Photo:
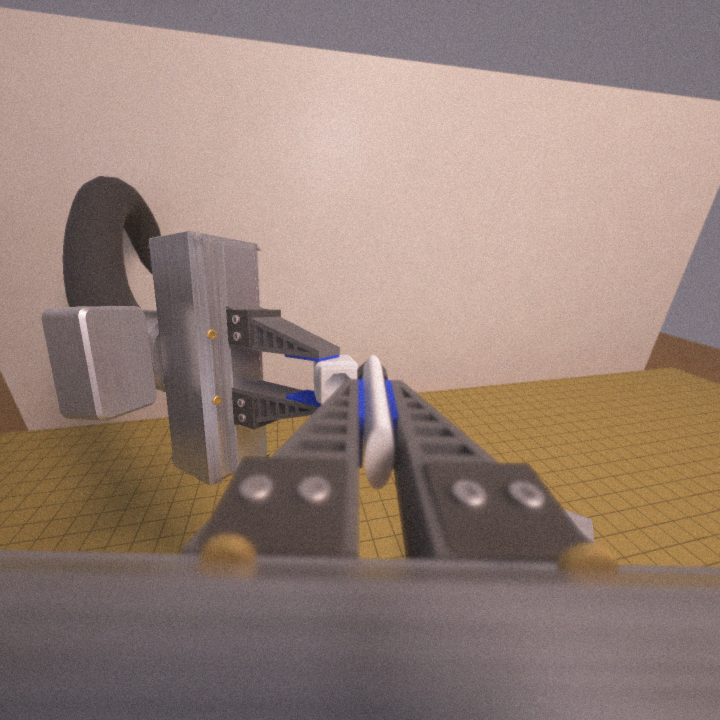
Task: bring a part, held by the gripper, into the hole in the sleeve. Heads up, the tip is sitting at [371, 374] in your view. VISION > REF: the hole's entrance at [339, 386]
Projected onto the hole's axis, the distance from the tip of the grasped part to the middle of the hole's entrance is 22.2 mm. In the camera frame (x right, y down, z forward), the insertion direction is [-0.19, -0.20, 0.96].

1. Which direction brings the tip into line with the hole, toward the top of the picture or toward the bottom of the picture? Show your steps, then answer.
Tip at [371, 374], hole at [339, 386]
Gap along the axis ≈ 22.2 mm
Pushed straight in, it lands at [358, 361]
Its miss has a component of 23.8 px toward the top of the picture
Scale that way ≈ 2.41 px/mm
Offset = 23.8 / 2.41 = 9.9 mm
Answer: down
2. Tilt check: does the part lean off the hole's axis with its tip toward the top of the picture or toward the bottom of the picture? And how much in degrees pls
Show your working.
Tip at [371, 374]
30 mm back along its center line: [375, 419]
If it were straight, that would be at [398, 400]
The difference has a component of 19.0 px toward the bottom of the picture
At about 3.82 px/mm, that's 19.0 / 3.82 = 5.0 mm
Its rear end leans asin(5.0 / 30) = 10° that way, so its tip points toward the top of the picture
Answer: up, 10°
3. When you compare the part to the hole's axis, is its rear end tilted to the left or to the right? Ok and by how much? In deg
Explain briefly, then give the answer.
Tip at [371, 374]
30 mm back along its center line: [375, 419]
If it were straight, that would be at [398, 400]
The difference has a component of 21.8 px to the left
At about 3.88 px/mm, that's 21.8 / 3.88 = 5.6 mm
Its rear end leans asin(5.6 / 30) = 11° that way, so its tip points to the right
Answer: left, 11°
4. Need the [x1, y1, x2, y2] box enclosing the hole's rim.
[325, 373, 352, 400]
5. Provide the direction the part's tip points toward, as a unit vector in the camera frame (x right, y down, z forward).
[0.00, -0.36, 0.93]
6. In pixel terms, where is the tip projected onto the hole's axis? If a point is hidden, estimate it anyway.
[348, 403]
